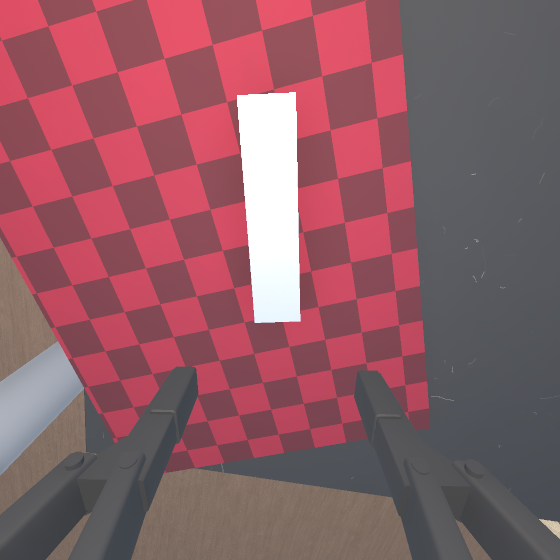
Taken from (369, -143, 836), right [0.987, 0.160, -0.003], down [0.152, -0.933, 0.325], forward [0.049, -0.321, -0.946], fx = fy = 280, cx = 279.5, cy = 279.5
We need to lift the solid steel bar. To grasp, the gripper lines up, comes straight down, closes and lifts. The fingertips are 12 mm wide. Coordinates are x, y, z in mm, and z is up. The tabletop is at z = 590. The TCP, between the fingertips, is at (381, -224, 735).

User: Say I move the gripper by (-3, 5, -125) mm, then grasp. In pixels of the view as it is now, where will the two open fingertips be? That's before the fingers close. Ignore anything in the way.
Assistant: (236, 277) and (316, 279)

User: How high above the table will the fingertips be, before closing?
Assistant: 19 mm

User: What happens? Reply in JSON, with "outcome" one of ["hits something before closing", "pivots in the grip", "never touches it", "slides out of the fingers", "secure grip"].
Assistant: {"outcome": "pivots in the grip"}

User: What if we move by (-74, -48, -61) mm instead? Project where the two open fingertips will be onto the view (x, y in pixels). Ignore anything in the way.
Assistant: (110, 363) and (211, 365)

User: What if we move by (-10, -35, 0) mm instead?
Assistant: (172, 439) and (317, 442)
